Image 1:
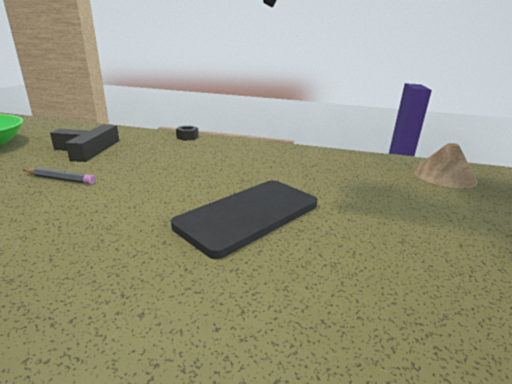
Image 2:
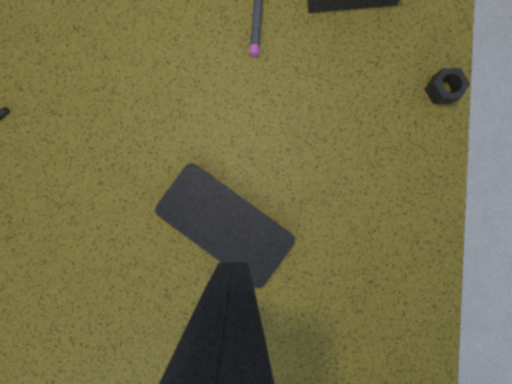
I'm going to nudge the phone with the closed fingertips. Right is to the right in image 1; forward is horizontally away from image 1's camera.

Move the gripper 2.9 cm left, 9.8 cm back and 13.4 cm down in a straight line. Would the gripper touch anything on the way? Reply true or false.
false
